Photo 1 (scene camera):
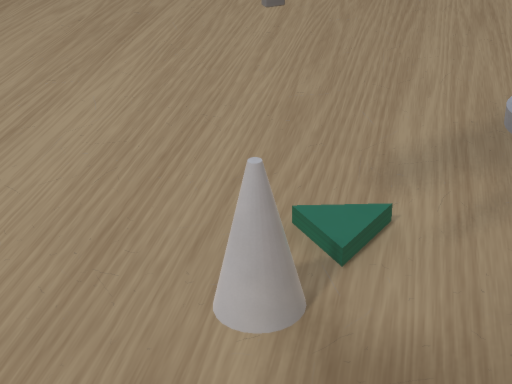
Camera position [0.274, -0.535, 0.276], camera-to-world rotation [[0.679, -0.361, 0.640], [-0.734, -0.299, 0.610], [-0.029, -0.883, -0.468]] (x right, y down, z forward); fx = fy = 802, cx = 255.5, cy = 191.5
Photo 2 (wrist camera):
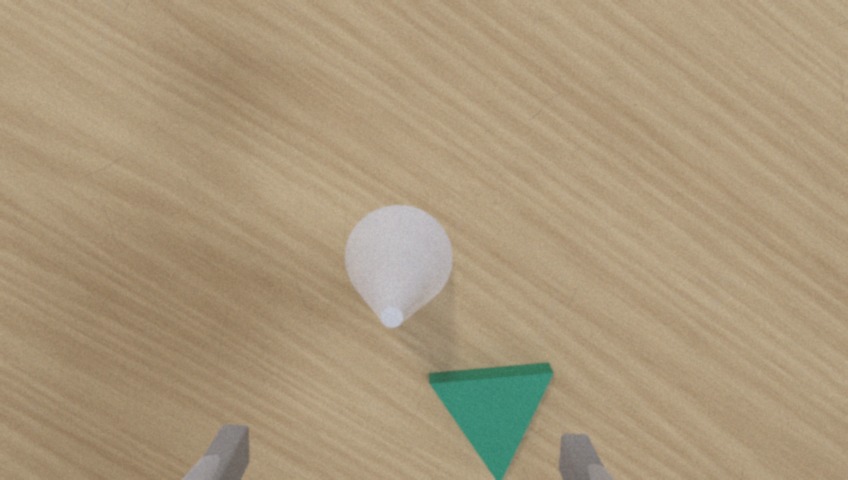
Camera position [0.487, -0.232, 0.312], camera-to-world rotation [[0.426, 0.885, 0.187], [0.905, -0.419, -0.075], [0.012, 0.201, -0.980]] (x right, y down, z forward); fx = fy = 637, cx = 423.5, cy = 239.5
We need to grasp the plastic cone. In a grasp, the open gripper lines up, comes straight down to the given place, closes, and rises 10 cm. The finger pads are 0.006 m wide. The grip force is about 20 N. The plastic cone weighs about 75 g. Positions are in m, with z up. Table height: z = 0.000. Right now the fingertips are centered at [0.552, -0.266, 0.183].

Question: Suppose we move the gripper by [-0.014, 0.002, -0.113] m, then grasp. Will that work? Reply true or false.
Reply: false

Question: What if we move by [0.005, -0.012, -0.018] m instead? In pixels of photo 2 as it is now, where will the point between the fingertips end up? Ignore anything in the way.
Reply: [370, 445]

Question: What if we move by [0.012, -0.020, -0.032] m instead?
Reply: [358, 452]

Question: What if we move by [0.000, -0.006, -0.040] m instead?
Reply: [390, 383]

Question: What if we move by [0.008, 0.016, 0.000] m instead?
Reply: [485, 450]

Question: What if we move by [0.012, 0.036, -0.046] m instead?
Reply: [534, 351]

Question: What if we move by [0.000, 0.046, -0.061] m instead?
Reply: [543, 286]

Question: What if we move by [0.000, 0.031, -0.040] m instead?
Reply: [508, 329]

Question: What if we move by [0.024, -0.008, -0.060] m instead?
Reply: [416, 422]
